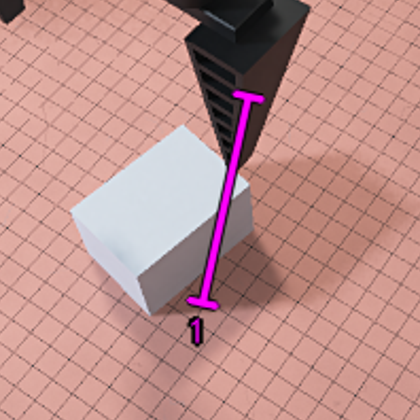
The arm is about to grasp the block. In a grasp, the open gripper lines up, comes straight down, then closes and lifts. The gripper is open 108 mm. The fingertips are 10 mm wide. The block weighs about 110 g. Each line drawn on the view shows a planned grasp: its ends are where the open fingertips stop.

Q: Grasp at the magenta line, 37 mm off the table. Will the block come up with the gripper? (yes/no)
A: no
